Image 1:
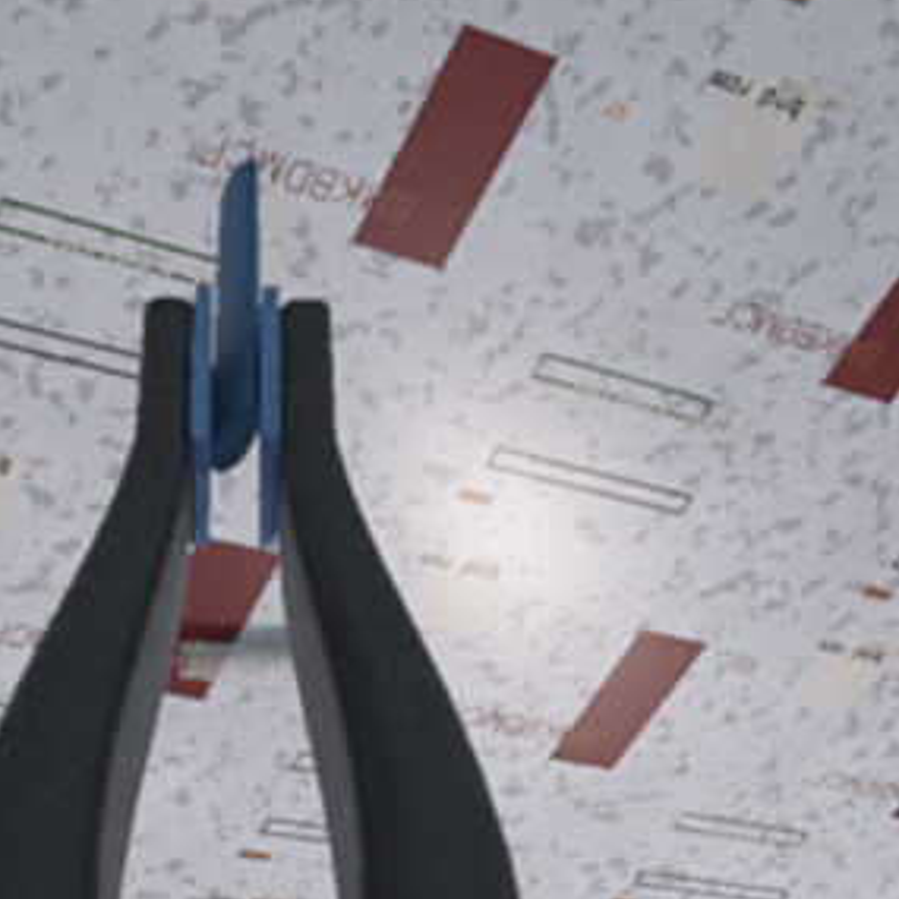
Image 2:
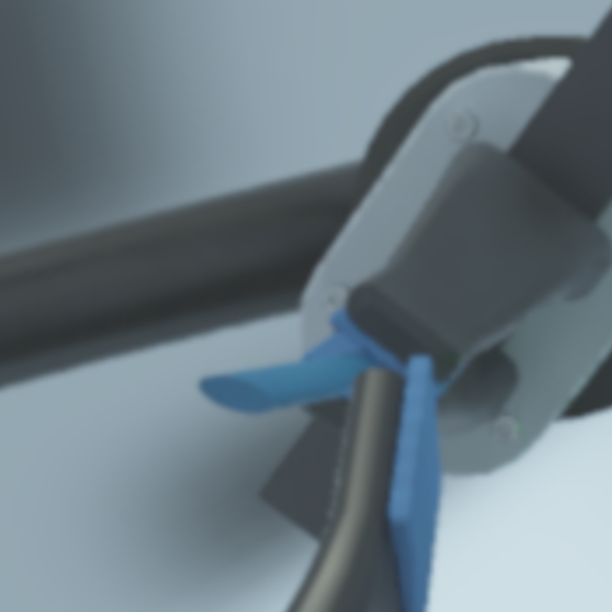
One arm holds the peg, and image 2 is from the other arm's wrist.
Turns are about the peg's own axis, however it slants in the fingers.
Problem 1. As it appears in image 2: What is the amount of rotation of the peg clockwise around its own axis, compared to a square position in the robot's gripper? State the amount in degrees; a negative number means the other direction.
-24
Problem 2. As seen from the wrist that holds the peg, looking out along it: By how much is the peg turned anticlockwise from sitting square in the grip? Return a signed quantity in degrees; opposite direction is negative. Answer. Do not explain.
-24
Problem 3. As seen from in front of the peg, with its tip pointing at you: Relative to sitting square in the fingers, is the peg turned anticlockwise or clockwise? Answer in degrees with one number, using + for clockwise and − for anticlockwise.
-24
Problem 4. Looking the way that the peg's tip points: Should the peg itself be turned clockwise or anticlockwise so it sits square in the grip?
anticlockwise
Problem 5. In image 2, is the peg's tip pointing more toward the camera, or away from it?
toward
